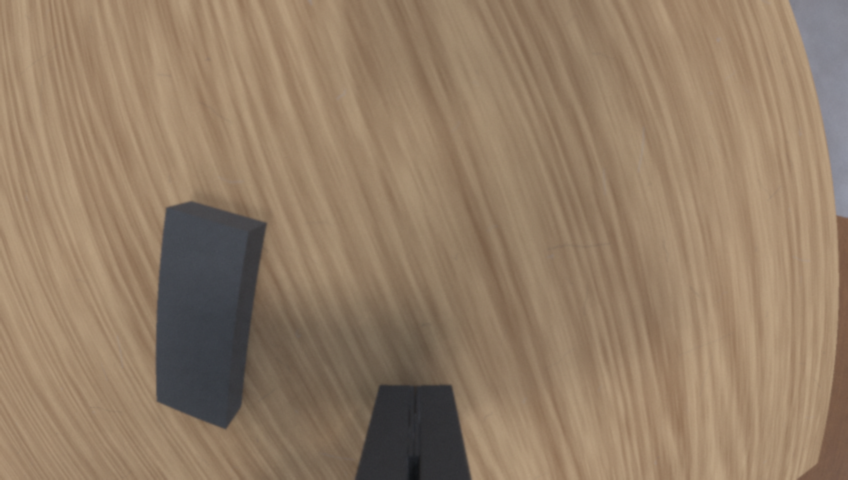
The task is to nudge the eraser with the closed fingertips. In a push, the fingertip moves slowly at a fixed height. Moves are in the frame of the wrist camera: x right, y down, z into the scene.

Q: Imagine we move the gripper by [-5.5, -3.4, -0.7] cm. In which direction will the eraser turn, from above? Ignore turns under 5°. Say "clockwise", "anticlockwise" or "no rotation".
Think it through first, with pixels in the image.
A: The push goes from [416, 417] to [212, 295].
In the image, it goes mostly left.
The center of mass is at [203, 319].
The push's line passes above the center of mass.
Pushing left, above the center of mass, turns it counterclockwise.
Answer: anticlockwise
